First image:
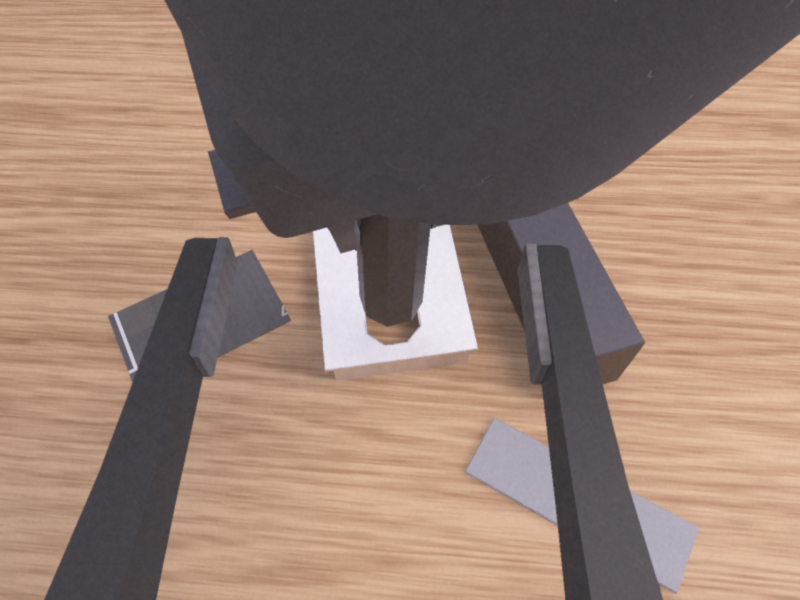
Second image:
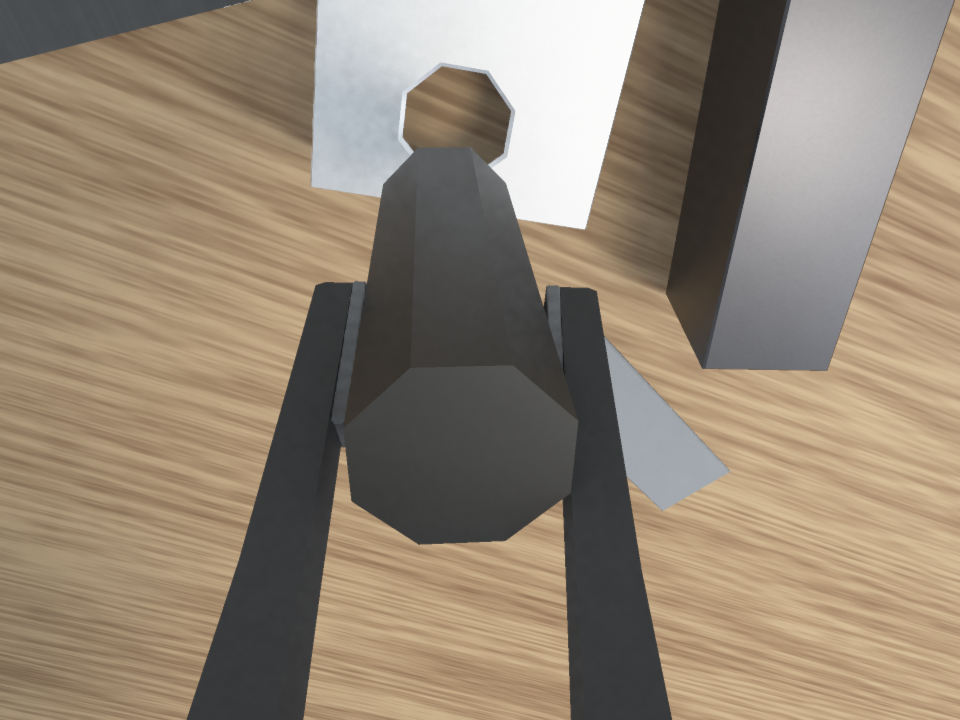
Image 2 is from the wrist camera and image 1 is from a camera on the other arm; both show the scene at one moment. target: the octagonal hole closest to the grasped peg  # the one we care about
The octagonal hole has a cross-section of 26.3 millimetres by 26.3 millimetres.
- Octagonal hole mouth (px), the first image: (392, 319)
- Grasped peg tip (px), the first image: (390, 299)
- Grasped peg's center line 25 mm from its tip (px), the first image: (391, 266)
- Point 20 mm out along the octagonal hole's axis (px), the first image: (390, 299)
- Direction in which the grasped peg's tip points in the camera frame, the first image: [-0.02, 0.52, 0.85]
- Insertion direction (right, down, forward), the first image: [0.03, 0.50, 0.87]
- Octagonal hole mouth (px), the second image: (456, 125)
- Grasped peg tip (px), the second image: (445, 208)
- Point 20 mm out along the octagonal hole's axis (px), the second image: (453, 148)
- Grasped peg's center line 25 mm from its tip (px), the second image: (448, 254)
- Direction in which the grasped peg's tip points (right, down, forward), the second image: [-0.07, -0.52, 0.85]
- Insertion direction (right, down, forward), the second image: [-0.01, -0.54, 0.84]
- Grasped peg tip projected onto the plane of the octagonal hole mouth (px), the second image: (450, 158)
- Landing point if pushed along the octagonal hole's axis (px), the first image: (394, 334)

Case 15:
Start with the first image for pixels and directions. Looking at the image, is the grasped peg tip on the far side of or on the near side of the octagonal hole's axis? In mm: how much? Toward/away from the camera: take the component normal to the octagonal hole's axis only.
8.7 mm to the near side

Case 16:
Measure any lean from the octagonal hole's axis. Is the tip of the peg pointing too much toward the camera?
Yes

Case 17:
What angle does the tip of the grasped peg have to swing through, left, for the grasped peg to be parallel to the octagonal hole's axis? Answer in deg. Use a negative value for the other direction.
-3

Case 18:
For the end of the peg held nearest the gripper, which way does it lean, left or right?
right

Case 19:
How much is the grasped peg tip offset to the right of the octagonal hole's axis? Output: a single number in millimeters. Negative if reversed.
0.3

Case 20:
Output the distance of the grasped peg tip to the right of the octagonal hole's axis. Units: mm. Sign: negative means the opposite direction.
0.3

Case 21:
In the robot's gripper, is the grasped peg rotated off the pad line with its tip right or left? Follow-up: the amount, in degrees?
5° left
